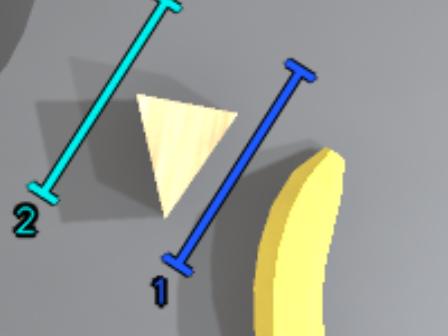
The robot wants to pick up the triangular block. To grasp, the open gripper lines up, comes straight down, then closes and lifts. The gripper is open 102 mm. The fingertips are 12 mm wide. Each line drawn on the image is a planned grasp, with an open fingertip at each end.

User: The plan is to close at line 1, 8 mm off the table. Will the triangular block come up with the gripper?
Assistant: No
